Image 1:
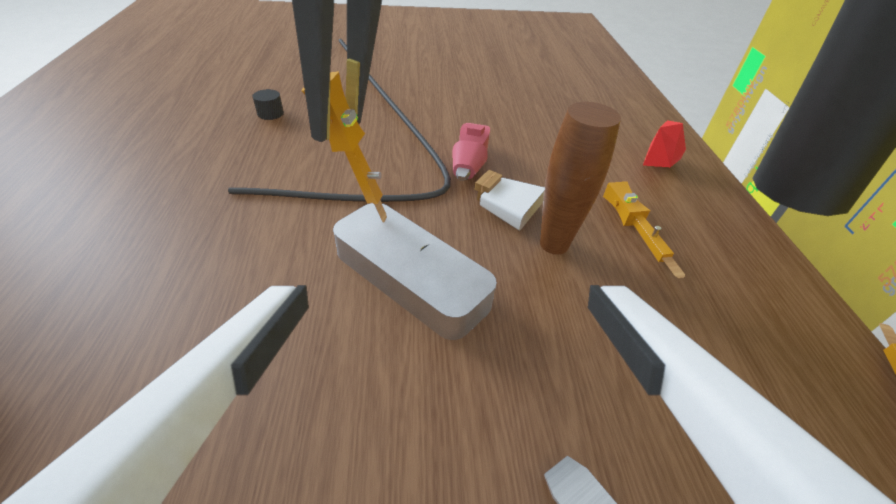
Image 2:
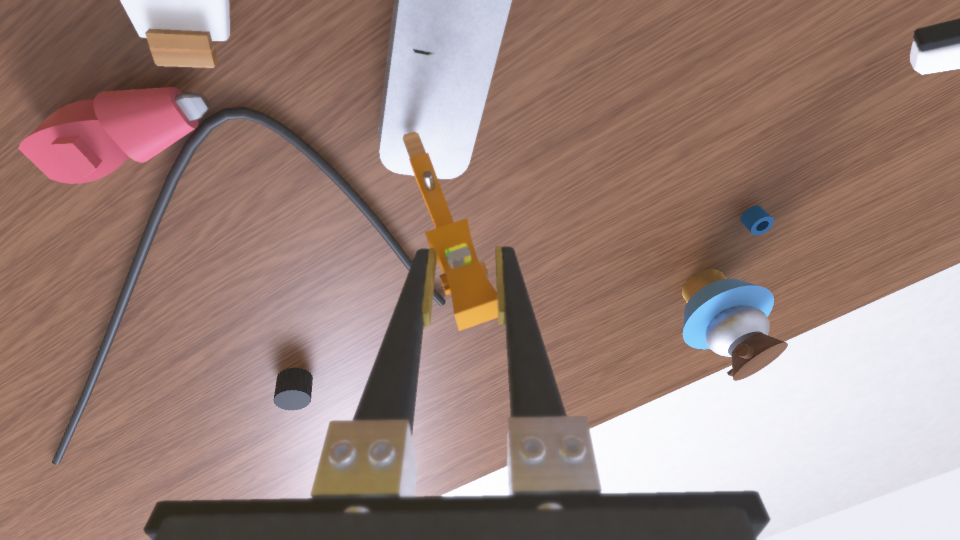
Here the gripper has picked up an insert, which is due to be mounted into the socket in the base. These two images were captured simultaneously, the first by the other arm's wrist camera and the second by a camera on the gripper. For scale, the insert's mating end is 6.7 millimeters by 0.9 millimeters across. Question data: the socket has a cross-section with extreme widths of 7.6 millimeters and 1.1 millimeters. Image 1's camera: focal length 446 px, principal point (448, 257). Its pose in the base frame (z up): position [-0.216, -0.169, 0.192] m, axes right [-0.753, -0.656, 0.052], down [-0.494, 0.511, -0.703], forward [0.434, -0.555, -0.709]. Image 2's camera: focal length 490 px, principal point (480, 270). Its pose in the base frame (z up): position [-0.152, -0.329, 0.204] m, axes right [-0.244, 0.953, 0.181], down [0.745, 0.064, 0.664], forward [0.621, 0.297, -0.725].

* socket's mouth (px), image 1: (424, 247)
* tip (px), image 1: (385, 220)
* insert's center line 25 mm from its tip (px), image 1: (369, 187)
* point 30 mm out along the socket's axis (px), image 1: (425, 204)
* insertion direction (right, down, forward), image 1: [-0.05, 0.70, 0.71]
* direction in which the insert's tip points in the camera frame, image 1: [0.23, 0.66, 0.71]
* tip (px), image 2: (409, 133)
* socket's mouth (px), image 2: (422, 52)
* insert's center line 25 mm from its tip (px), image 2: (426, 176)
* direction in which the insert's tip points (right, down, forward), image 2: [-0.33, -0.80, 0.51]
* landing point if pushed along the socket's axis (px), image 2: (409, 132)
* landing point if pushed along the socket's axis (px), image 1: (385, 221)
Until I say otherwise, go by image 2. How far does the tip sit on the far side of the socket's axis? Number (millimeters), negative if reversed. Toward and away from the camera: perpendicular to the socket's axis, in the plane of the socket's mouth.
+29.6
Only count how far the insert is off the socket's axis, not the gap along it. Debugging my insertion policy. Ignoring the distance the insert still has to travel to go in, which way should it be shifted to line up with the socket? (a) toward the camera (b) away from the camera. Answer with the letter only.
a
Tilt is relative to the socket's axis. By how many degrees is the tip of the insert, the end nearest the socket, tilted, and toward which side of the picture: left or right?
7° to the left
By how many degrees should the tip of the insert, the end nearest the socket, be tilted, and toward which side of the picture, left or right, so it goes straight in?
7° to the right
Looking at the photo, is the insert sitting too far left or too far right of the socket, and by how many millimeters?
Too far left, 11.1 mm
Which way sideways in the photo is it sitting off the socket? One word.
left
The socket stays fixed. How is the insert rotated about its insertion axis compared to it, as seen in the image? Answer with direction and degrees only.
counterclockwise 23 degrees
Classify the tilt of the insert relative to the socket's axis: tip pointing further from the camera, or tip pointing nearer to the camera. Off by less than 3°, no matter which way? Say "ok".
nearer
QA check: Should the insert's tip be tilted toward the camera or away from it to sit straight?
The tip should be tilted 15° away from the camera.
